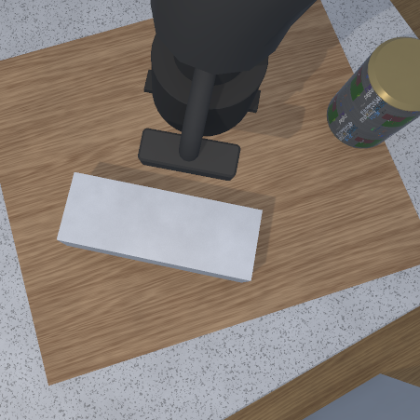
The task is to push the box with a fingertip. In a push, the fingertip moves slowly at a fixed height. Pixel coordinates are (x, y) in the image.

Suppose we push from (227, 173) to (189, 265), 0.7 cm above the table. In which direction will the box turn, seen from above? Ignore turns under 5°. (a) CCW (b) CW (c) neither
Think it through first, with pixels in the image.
In the image, it goes mostly down.
The center of mass is at (160, 228).
The push's line passes right of the center of mass.
Pushing down, right of the center of mass, turns it clockwise.
Answer: b
